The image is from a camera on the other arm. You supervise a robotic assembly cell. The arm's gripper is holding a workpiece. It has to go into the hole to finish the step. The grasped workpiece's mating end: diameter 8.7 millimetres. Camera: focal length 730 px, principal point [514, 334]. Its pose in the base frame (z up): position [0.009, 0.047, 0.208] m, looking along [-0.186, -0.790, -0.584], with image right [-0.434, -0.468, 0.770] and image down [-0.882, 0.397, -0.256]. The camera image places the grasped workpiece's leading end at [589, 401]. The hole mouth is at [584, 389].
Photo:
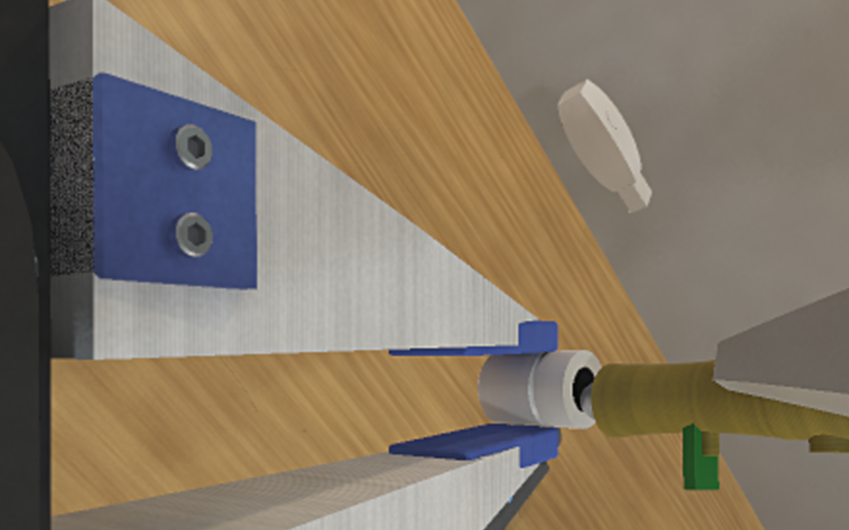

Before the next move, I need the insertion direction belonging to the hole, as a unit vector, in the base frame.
[0.21, -0.11, -0.97]
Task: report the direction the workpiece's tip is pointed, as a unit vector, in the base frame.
[0.10, -0.17, -0.98]
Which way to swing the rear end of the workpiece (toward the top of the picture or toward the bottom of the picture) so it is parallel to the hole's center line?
Down
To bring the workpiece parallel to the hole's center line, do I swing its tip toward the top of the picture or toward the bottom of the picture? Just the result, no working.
Up
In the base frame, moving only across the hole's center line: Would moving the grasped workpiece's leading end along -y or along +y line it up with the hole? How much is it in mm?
0 mm
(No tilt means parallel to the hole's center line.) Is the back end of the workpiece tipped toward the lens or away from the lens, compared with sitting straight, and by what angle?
Toward the lens, 6°
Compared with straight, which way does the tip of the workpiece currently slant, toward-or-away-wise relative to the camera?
Away from the camera
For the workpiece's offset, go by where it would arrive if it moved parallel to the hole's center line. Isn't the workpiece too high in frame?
No
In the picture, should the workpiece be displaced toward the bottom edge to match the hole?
No
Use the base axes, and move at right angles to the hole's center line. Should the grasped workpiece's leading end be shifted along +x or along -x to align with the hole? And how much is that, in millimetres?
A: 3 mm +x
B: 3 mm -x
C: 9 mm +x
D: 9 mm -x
A
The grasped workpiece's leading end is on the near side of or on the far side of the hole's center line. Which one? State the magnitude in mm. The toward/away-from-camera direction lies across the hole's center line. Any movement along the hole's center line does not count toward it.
1 mm to the far side
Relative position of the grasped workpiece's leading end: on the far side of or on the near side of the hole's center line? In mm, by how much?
1 mm to the far side
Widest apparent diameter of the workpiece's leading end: 29 px
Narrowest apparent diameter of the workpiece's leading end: 18 px
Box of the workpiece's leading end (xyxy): [580, 387, 598, 415]
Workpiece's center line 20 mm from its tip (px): [671, 398]
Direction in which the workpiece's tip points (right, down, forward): [-0.72, 0.09, 0.69]
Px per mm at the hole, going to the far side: 2.5
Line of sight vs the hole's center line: 58 degrees
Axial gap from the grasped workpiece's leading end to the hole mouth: 0 mm
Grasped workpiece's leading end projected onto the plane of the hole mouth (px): [587, 401]
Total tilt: 7 degrees
